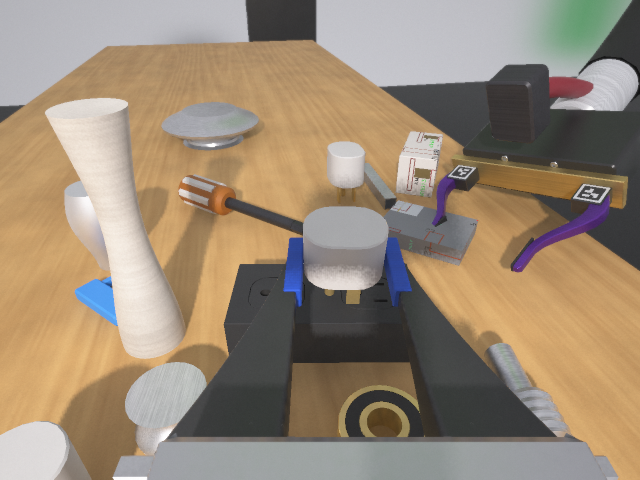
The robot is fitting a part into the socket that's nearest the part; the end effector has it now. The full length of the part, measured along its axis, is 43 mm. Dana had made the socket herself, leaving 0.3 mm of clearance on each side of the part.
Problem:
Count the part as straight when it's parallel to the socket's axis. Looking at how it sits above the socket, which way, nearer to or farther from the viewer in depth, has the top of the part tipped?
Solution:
Toward the viewer
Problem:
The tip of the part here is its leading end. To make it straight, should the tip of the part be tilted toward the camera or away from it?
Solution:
The tip should be tilted 9.7° toward the camera.
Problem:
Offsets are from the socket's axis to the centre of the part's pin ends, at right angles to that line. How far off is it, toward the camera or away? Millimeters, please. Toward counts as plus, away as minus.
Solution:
+4.9 mm
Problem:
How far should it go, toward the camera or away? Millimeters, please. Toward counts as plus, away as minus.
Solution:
-4.9 mm
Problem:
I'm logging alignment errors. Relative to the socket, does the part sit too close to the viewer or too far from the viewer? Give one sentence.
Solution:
It sits too close to the viewer.
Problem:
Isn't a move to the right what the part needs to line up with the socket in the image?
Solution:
Yes
